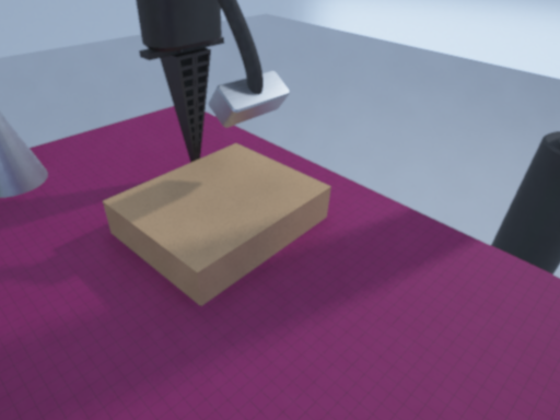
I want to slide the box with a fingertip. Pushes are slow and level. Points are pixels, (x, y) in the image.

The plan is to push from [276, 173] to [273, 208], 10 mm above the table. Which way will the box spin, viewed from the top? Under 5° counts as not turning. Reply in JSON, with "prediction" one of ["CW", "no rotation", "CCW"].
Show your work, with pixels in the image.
In the image, it goes mostly down.
The center of mass is at [221, 209]. Projected to the push's height, it's at [222, 216].
The push's line passes right of the center of mass.
Pushing down, right of the center of mass, turns it clockwise.
Answer: {"prediction": "CW"}
